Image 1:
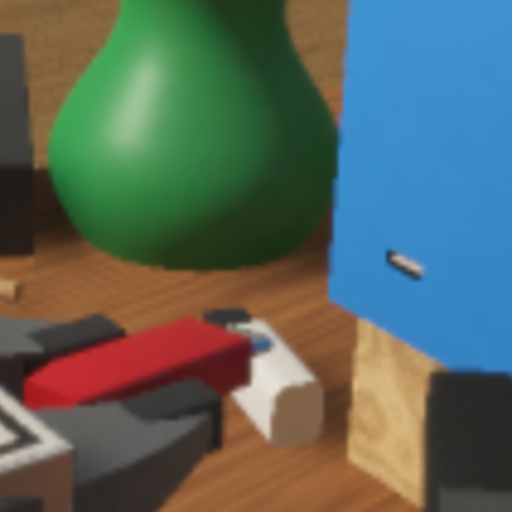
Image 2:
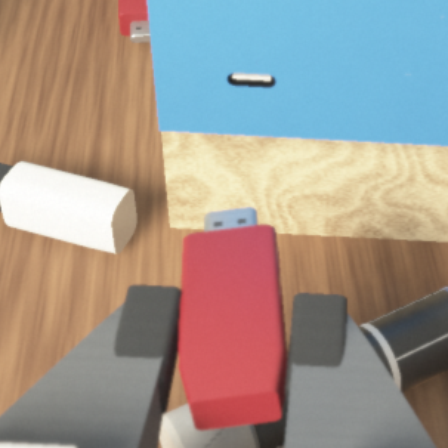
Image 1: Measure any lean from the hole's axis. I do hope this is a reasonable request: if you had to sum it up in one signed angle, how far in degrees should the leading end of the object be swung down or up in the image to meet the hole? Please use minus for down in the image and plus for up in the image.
-2°
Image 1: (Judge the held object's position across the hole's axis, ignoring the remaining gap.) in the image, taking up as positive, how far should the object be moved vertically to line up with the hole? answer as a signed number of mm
+4.0 mm
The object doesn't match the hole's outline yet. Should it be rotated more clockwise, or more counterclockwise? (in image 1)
It should be rotated more clockwise.
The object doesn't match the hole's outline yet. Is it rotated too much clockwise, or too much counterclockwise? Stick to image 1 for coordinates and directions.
It's rotated too much counterclockwise.
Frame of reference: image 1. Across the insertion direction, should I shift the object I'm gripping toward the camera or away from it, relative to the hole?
I should shift it toward the camera.
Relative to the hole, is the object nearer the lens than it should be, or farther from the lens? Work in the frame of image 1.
Farther
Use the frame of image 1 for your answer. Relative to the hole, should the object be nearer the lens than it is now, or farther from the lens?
Nearer
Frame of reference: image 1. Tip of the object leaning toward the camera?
No
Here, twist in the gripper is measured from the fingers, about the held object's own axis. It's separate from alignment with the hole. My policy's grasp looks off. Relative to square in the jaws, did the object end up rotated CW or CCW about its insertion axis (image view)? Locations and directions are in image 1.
CCW
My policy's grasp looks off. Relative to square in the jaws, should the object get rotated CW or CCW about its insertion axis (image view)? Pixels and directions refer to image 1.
CW
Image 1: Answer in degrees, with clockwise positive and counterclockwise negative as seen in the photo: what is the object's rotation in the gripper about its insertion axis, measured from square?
-7°
